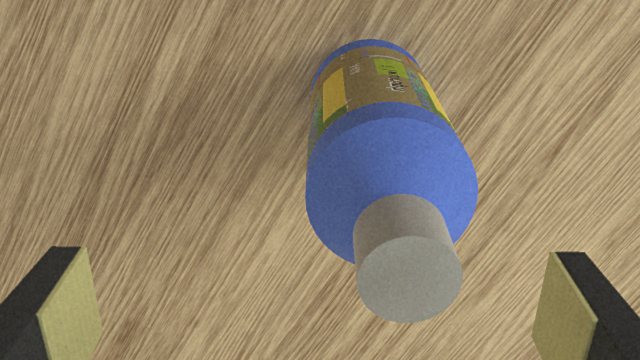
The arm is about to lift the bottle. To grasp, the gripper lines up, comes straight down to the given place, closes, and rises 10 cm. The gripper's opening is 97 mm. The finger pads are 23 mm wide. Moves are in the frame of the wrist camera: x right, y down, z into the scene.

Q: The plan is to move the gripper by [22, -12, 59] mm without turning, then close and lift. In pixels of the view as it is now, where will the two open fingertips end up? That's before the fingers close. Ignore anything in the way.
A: [234, 216] and [539, 220]

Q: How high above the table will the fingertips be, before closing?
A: 120 mm

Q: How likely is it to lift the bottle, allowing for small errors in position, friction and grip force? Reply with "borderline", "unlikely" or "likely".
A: likely

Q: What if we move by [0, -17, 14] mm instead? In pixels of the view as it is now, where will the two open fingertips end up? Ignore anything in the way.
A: [118, 208] and [517, 212]
